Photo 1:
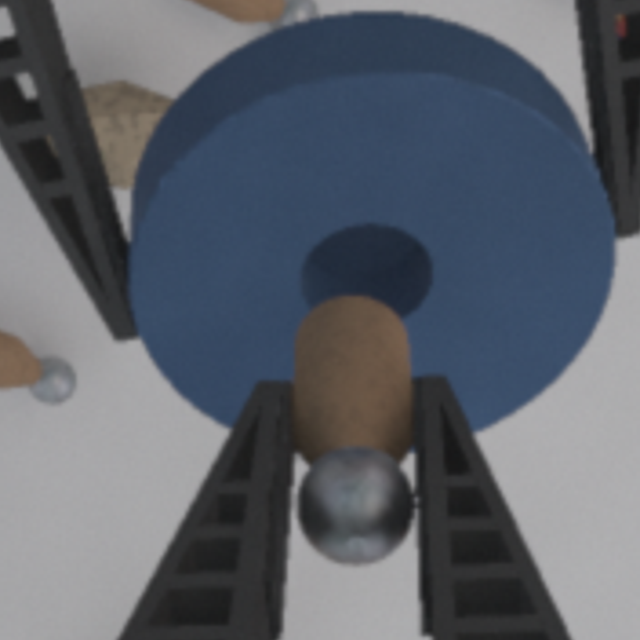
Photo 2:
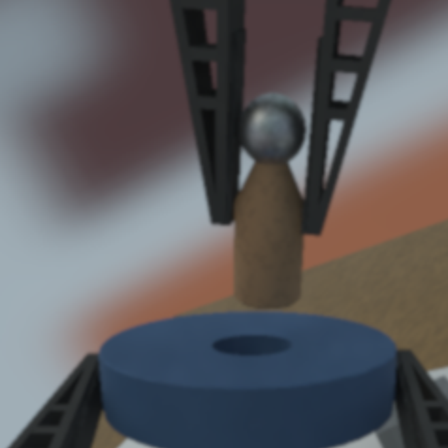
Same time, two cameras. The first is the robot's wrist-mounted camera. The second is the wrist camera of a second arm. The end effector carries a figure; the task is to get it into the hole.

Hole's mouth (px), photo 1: [366, 278]
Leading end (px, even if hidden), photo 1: [351, 344]
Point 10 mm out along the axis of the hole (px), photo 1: [373, 322]
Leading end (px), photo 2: [267, 296]
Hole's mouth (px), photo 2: [252, 344]
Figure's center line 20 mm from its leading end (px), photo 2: [269, 215]
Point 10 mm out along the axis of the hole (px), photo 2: [251, 305]
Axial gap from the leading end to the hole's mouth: 12 mm
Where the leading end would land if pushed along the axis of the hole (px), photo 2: [267, 342]
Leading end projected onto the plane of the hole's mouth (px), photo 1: [344, 292]

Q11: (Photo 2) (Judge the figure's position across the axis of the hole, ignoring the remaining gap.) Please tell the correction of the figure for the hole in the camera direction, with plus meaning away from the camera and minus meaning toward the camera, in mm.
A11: -2 mm

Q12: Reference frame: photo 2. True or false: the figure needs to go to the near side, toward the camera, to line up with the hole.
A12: True

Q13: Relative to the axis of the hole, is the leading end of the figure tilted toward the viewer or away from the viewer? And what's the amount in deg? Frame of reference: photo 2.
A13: Away, 12 degrees

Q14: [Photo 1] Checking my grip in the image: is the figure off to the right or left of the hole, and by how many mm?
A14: Left, 4 mm
